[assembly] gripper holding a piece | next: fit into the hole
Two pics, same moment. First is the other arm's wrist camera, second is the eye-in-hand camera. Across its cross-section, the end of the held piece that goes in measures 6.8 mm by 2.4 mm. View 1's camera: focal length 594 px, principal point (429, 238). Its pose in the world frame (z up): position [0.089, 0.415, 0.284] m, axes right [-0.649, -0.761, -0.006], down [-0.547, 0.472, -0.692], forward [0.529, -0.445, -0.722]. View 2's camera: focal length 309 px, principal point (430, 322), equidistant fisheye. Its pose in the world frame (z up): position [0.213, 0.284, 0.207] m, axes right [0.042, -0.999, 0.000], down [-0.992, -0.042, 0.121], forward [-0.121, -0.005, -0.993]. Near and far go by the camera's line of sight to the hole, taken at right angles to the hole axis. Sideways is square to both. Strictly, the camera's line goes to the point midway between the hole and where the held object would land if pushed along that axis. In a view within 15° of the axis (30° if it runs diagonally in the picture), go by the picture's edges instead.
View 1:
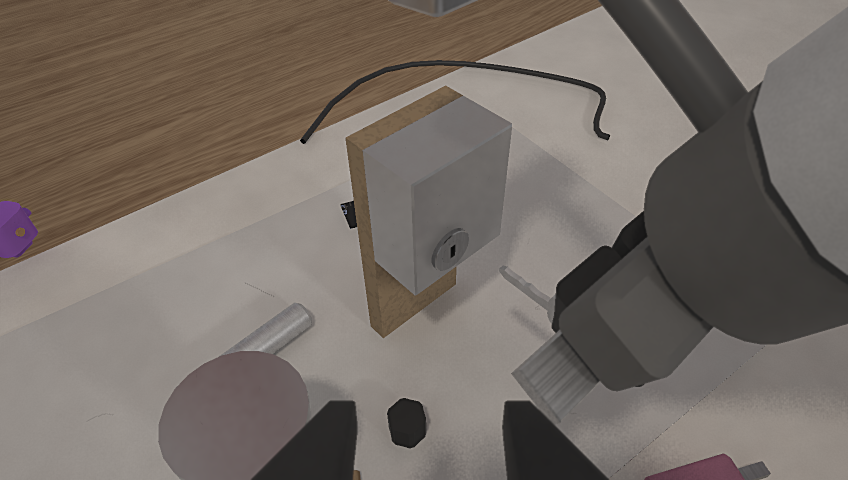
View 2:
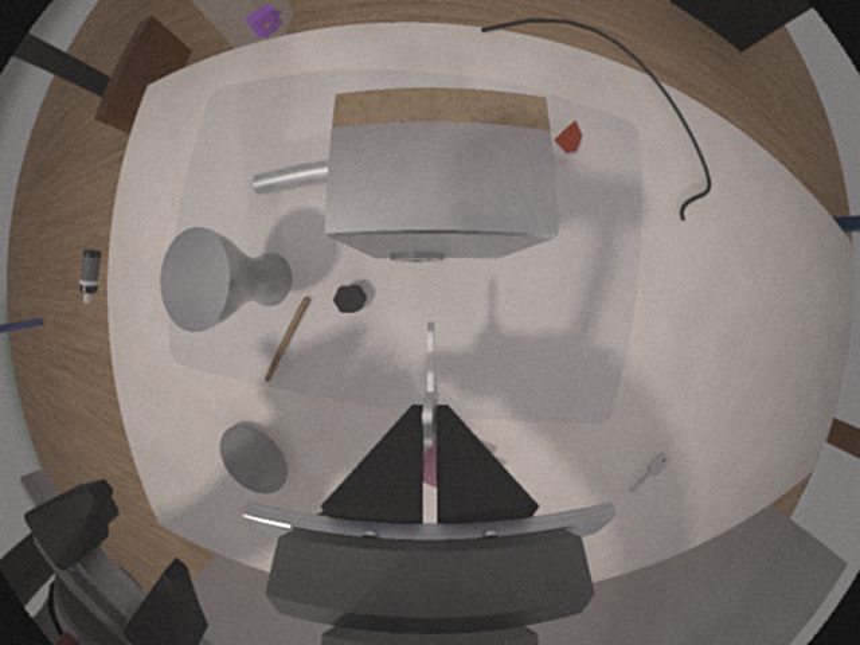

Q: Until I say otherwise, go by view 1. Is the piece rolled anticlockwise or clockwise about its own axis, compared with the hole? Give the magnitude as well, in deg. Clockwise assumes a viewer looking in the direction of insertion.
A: Hard to tell from this view: somewhere between 5° clockwise and 26° anticlockwise. A closer look or another angle would help.
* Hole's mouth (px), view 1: (452, 251)
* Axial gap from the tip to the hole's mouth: 24.2 mm
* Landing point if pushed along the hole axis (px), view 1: (461, 238)
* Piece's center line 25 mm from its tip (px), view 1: (545, 301)
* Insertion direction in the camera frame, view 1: [-0.68, -0.53, 0.51]
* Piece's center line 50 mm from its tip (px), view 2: (430, 438)
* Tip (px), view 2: (431, 322)
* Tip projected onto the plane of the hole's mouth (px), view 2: (431, 259)
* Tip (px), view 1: (501, 268)
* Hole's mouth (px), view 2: (417, 260)

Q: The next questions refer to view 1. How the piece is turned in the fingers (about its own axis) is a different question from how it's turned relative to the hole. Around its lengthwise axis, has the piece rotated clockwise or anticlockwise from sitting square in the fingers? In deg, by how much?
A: Unclear from this view: probably between 2° anticlockwise and 33° anticlockwise. I'd look again from closer, or from another side.
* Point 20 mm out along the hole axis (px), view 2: (417, 310)
